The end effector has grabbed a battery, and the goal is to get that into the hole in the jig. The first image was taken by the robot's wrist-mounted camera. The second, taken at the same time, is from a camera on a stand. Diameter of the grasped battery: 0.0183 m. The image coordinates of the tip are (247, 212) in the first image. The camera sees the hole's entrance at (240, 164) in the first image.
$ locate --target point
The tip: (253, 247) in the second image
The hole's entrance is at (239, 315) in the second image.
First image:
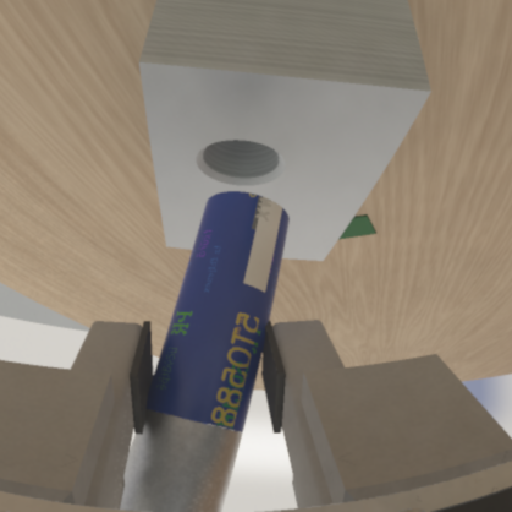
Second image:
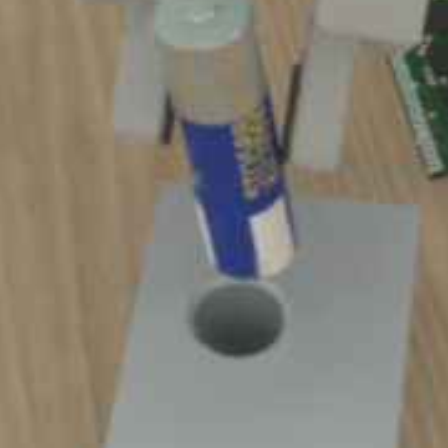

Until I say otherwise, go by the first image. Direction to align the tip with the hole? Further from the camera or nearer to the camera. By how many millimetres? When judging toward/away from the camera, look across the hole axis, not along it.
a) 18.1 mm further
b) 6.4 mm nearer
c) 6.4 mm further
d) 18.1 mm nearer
c
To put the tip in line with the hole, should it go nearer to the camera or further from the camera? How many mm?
further, 6.4 mm
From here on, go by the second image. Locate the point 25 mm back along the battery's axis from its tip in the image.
(235, 164)
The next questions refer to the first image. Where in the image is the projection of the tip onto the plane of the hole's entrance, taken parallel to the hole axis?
(252, 151)
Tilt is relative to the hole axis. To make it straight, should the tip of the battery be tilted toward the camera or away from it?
The tip should be tilted 3° toward the camera.
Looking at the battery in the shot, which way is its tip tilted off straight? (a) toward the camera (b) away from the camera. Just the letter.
b
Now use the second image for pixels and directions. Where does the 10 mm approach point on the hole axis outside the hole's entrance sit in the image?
(238, 287)
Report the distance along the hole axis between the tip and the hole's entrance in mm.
15.6 mm
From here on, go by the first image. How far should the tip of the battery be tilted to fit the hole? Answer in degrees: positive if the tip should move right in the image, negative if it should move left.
-8°
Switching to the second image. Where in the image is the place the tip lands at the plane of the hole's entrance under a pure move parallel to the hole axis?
(254, 291)
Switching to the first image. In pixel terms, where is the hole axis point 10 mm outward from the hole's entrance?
(237, 201)
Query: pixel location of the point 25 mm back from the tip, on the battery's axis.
(220, 322)
